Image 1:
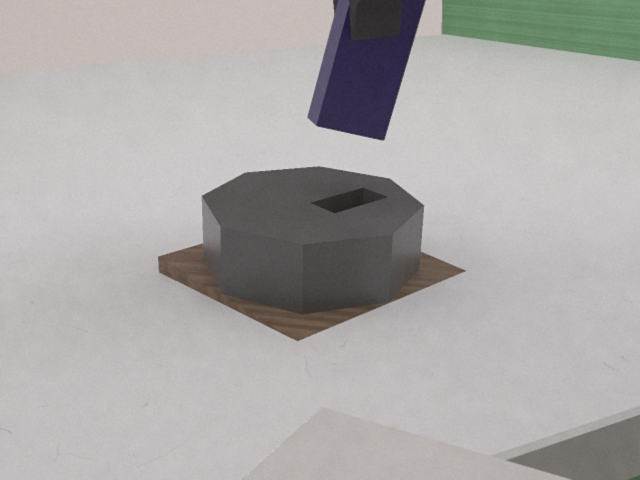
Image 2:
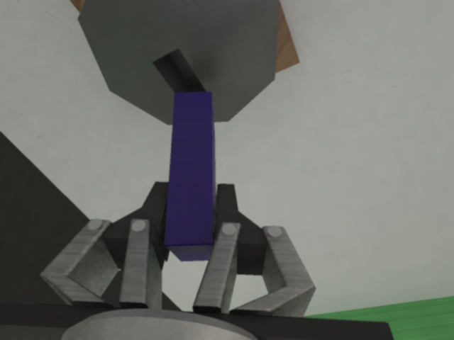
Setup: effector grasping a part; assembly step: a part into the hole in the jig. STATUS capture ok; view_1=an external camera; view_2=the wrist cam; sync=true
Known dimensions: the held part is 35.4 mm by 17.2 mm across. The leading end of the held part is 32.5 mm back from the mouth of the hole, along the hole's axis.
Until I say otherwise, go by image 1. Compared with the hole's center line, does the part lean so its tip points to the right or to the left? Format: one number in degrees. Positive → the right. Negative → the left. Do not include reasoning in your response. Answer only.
-14
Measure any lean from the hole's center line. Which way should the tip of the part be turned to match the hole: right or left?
Right
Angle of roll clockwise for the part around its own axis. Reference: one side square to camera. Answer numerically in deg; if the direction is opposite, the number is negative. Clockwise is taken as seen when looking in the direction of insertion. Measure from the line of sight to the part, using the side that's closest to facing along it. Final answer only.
-20
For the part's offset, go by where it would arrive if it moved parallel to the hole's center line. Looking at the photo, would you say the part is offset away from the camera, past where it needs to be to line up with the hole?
Yes
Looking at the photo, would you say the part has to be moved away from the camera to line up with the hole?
No
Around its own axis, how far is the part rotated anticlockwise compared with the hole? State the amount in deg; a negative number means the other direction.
-26
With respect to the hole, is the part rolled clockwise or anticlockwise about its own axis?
clockwise
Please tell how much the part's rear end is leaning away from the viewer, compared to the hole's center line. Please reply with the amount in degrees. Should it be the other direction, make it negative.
6
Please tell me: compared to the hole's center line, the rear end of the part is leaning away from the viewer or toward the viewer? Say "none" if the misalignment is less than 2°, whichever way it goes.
away
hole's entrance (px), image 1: (349, 199)
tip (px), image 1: (345, 129)
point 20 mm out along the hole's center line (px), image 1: (351, 160)
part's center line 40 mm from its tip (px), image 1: (368, 48)
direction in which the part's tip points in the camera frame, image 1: [-0.26, 0.92, 0.29]
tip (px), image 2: (197, 115)
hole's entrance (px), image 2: (183, 81)
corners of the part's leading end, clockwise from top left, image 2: (175, 92), (210, 91), (214, 133), (185, 134)
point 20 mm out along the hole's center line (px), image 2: (179, 101)
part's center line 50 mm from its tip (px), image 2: (195, 206)
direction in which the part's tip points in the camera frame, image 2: [-0.03, -0.89, 0.45]
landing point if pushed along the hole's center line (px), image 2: (200, 81)
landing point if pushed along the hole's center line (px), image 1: (343, 192)
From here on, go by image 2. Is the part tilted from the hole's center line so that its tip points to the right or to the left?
left
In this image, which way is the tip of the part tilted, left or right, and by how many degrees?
Left, 5 degrees
